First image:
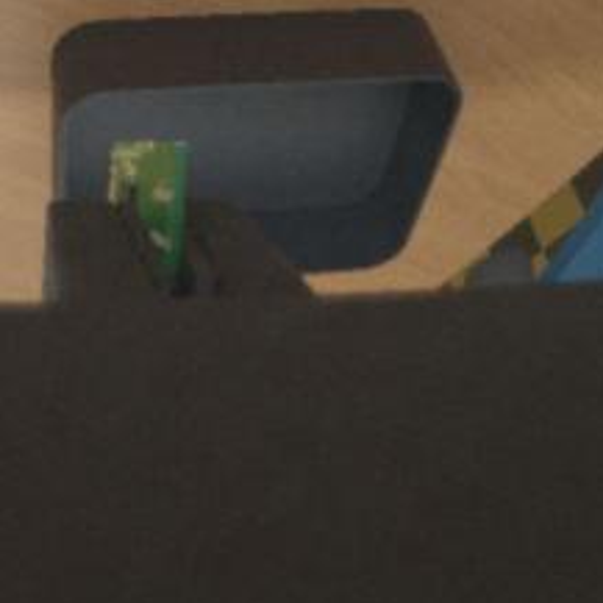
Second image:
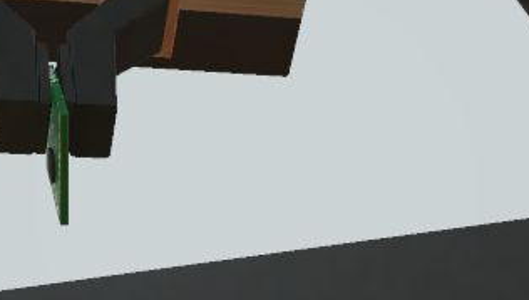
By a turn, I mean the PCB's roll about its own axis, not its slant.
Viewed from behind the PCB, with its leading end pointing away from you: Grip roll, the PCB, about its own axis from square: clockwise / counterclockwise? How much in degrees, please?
Clockwise, 4 degrees
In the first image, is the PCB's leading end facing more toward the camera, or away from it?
Away
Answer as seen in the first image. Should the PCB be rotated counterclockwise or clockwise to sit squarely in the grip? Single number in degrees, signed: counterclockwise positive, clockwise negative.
4
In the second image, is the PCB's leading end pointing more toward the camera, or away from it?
Toward
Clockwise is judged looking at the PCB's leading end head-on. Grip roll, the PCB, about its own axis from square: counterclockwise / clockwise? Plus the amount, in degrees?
Counterclockwise, 4 degrees
